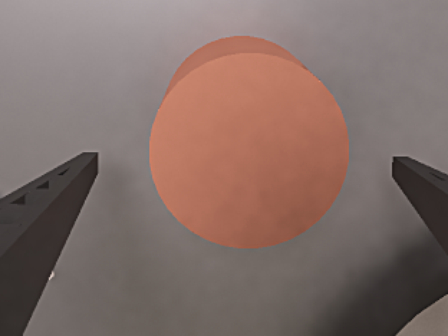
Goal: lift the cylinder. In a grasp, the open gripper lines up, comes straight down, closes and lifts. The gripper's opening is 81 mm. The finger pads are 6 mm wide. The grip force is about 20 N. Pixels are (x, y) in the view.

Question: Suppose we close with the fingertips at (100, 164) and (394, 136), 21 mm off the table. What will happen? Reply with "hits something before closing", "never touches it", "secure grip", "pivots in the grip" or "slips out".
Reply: secure grip
